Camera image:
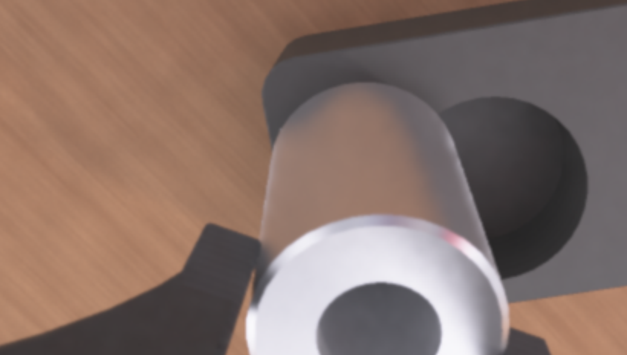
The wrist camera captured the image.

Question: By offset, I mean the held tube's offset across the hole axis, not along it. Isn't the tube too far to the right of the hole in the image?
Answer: No

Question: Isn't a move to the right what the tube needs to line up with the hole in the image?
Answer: Yes

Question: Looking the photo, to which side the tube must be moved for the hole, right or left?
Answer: Right

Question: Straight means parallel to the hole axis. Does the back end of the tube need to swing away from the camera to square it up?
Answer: No

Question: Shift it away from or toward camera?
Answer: Away

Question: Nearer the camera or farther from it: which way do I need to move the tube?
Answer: Farther from it.
